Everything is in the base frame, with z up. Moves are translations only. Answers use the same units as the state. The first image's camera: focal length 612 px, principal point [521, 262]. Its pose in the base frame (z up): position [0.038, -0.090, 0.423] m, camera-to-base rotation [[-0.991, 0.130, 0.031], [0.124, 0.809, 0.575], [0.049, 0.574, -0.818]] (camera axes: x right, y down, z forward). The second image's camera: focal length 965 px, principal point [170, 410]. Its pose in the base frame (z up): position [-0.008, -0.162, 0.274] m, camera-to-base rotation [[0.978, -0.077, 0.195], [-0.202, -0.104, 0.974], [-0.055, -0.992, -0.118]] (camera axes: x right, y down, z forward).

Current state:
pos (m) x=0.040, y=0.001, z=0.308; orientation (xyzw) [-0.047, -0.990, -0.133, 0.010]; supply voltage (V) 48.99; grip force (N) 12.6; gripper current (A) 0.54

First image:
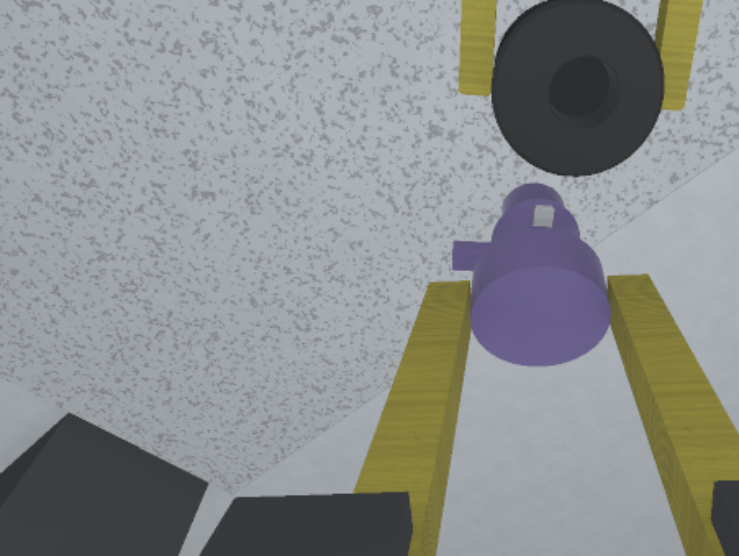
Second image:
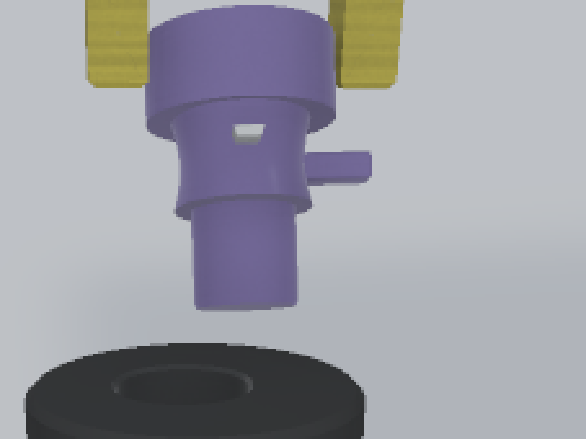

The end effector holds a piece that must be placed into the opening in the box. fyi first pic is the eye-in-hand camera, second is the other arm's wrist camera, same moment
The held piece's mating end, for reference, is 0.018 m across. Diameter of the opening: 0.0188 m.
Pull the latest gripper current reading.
0.54 A
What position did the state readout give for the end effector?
x=0.040, y=0.001, z=0.308
